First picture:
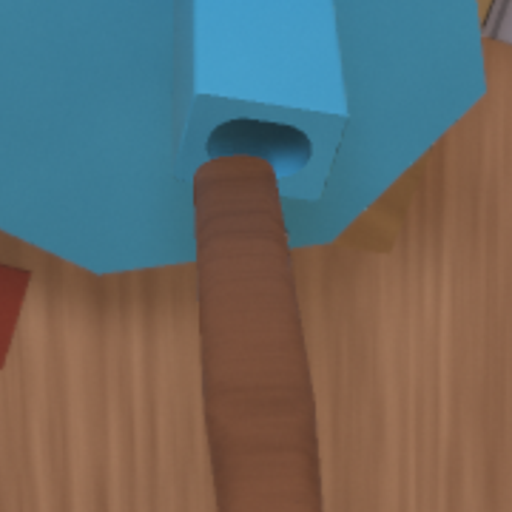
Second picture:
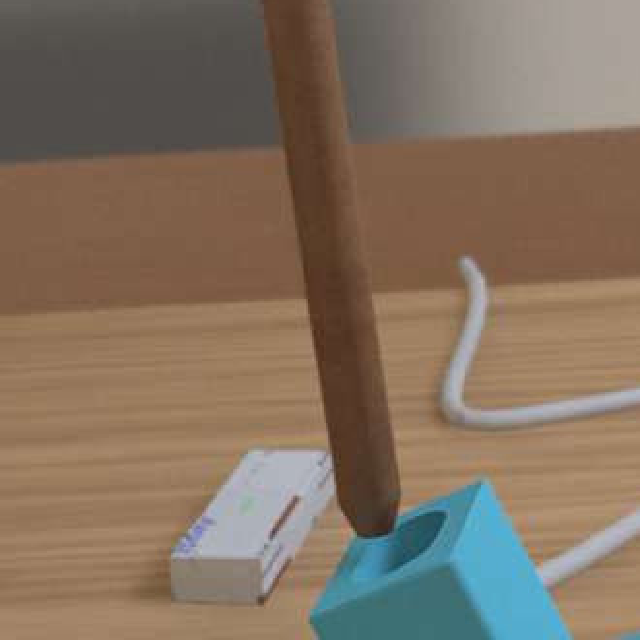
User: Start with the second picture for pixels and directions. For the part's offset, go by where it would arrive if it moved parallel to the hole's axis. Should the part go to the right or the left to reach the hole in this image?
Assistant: The right

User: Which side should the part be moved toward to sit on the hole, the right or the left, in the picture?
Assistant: right

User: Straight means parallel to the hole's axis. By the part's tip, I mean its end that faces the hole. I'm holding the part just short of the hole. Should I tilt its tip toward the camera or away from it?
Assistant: Toward the camera.

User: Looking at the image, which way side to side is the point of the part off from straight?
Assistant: Left

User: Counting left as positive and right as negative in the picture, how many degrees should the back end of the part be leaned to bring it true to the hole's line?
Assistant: 19°

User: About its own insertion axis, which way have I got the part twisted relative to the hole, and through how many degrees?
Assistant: Counterclockwise, through 15 degrees.

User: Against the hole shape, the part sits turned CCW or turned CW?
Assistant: CCW

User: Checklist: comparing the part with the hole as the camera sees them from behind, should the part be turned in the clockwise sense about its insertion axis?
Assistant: Yes

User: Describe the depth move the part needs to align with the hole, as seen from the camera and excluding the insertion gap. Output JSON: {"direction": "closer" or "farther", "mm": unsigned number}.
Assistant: {"direction": "closer", "mm": 4.0}

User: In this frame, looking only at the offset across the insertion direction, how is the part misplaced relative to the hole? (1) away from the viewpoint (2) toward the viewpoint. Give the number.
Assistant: 1
